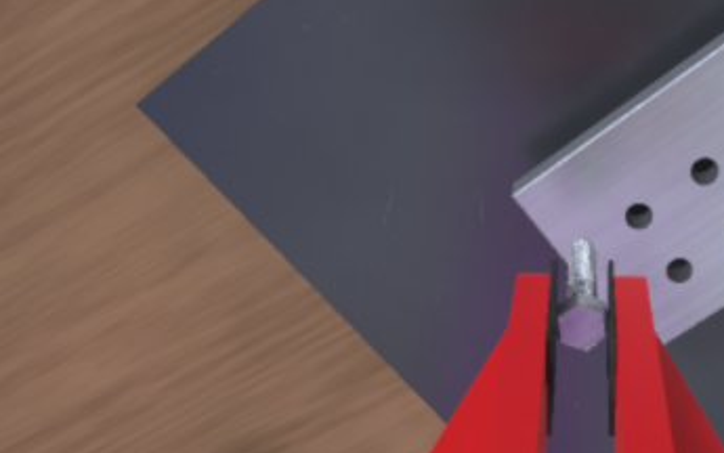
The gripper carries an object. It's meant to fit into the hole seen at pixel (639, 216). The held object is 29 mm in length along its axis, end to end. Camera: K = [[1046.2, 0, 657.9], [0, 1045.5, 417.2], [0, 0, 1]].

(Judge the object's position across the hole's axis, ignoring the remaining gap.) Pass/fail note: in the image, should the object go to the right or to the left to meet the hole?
To the right

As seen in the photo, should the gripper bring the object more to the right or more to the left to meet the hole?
It should bring it more to the right.

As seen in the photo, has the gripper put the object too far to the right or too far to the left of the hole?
It has put it too far to the left.
